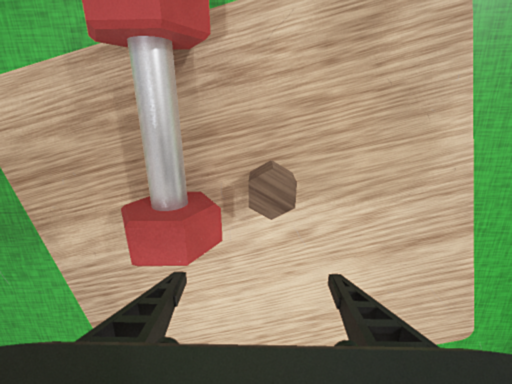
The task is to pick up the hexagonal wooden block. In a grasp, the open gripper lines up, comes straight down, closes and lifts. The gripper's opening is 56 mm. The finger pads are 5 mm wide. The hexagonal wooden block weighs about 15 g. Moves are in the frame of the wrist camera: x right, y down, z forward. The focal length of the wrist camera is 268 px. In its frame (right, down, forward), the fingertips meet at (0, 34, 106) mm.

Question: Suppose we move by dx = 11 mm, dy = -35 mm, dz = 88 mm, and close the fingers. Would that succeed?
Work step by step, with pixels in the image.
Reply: Open fingertips: (233, 190) and (310, 191)
Their height above the table: 18 mm
Way in: clear.
The fingers overlap it by 9 mm from their tips.
Width at the pads: 32 mm
Once gripped, the pads press on it head-on.
Weight: about 15 g
Center of mass: (271, 189), 0 mm horizontally from the middle of where it's gripped
The pads can hold that.
Answer: Yes.

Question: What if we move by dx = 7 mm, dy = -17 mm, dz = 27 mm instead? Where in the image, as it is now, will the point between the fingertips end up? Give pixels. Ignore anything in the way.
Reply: (270, 227)

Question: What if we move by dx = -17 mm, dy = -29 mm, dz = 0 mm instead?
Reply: (214, 204)
